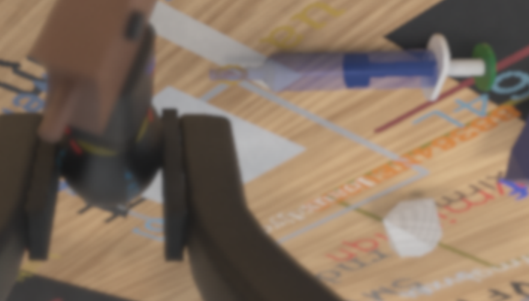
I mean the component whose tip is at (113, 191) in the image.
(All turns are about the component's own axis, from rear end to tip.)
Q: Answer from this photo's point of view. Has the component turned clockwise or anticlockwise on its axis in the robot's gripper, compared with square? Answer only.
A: Clockwise
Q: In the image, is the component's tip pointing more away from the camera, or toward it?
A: Away
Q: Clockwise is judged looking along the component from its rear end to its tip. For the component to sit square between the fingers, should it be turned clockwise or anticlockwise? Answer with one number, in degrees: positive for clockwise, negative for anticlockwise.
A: -19.4
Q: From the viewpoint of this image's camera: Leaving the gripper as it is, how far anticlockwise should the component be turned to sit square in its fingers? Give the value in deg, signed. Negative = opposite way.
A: 19.4
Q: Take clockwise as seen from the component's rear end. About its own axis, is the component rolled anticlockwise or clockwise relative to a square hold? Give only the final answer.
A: Clockwise
